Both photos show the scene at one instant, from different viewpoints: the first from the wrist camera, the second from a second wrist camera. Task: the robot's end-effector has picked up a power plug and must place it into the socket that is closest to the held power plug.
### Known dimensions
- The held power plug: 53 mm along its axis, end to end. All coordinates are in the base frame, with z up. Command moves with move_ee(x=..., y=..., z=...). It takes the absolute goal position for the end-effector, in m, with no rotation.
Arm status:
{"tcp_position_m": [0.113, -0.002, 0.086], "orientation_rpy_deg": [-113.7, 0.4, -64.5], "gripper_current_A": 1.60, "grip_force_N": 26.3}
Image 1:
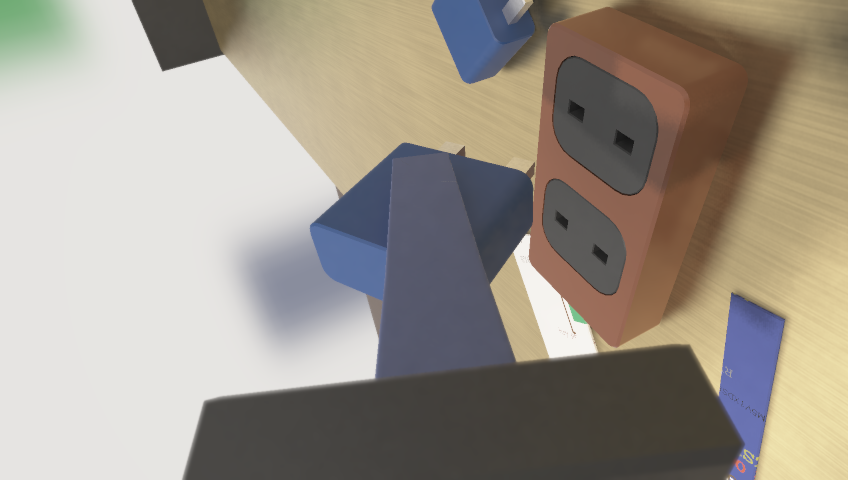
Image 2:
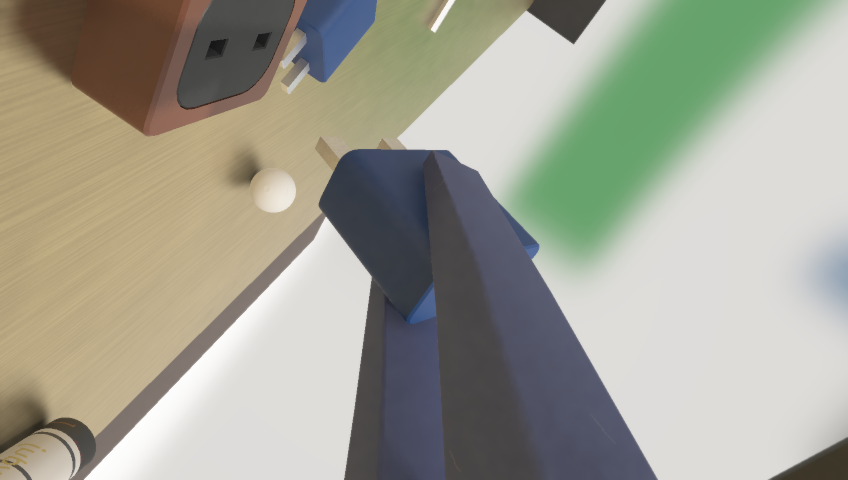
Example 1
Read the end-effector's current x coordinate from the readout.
0.113
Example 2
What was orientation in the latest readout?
[-113.7, 0.4, -64.5]
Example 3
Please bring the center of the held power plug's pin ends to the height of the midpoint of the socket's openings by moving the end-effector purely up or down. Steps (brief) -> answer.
Now at [0.113, -0.002, 0.086]
Move by [0.000, 0.000, -0.040]
x: 0.113 + 0.000 = 0.113
y: -0.002 + 0.000 = -0.002
z: 0.086 - 0.040 = 0.046
So: move_ee(x=0.113, y=-0.002, z=0.046)
